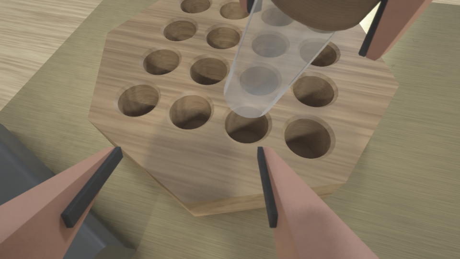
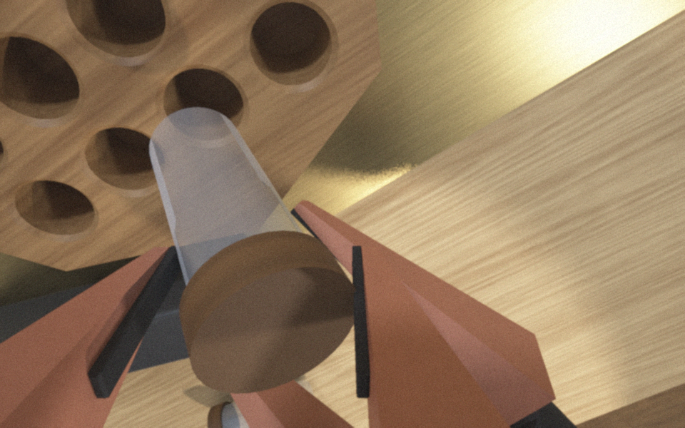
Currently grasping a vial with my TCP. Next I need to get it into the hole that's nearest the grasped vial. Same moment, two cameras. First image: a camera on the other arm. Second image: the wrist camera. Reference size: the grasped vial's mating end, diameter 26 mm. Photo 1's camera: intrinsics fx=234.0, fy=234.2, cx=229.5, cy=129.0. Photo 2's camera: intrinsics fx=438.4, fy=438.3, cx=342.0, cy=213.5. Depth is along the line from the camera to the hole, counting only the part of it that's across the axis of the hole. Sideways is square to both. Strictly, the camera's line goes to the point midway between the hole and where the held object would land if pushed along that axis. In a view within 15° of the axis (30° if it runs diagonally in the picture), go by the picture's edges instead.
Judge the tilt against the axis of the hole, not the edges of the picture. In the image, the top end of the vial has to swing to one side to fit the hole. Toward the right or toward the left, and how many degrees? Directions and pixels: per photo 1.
Toward the left, 14°

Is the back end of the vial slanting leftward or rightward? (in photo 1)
It slants rightward.

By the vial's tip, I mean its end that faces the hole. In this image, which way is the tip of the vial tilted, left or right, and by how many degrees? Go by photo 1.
Left, 14 degrees

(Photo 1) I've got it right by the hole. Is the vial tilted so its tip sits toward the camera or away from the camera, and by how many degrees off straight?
Tip away from the camera, 11°

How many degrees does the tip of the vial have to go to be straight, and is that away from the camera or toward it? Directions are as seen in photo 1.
11°, toward the camera
